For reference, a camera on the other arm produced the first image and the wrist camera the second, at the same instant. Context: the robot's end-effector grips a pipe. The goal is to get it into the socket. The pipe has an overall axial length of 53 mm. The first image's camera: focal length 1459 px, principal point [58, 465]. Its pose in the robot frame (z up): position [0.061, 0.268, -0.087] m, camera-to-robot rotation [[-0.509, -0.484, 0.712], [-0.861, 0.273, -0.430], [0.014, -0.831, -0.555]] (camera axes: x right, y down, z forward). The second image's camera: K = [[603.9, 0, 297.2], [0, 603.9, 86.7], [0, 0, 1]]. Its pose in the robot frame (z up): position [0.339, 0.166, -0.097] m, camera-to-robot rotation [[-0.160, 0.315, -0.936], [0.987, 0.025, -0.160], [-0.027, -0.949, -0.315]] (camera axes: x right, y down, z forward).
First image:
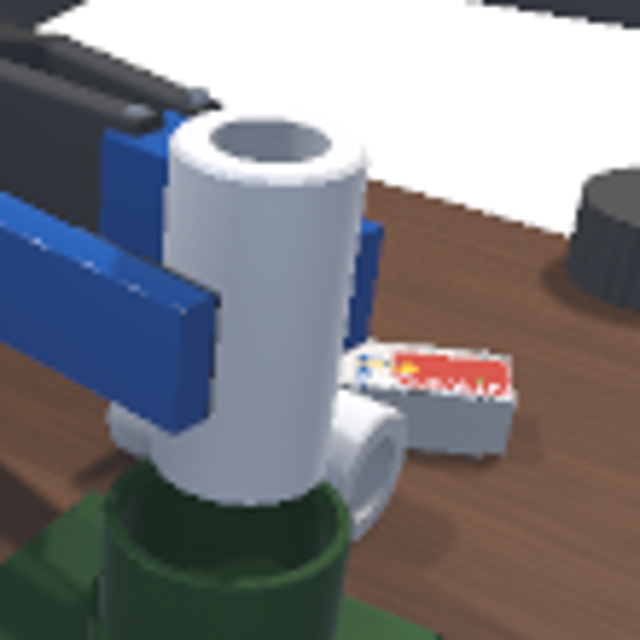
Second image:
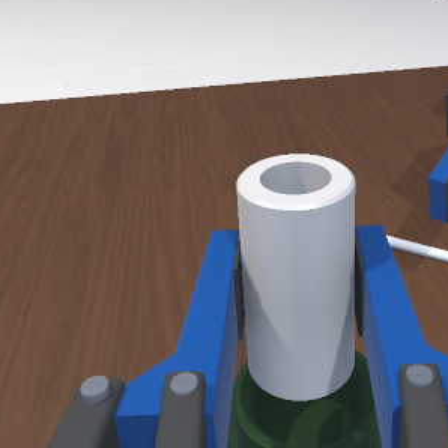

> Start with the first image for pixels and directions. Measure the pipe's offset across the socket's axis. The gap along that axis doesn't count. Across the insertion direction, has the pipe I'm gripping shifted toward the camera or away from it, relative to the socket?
It has shifted away from the camera.

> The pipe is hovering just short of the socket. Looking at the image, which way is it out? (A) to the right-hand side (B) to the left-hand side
A

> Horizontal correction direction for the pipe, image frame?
left

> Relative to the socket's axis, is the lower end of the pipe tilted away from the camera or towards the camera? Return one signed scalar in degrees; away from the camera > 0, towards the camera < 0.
0
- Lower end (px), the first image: [238, 454]
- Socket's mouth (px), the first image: [227, 510]
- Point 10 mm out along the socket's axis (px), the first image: [232, 459]
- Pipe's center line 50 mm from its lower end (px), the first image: [268, 157]
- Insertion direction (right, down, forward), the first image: [-0.01, 0.83, 0.56]
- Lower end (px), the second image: [301, 357]
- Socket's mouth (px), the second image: [307, 388]
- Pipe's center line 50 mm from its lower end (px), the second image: [296, 187]
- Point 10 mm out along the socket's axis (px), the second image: [307, 358]
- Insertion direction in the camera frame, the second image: [0.03, 0.95, 0.31]
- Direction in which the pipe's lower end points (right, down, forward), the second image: [0.03, 0.95, 0.31]
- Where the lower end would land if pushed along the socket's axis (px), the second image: [302, 389]
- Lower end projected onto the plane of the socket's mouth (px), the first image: [233, 507]

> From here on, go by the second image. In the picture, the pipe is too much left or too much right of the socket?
Too much left

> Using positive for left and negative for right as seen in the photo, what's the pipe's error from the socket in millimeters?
+1.5 mm
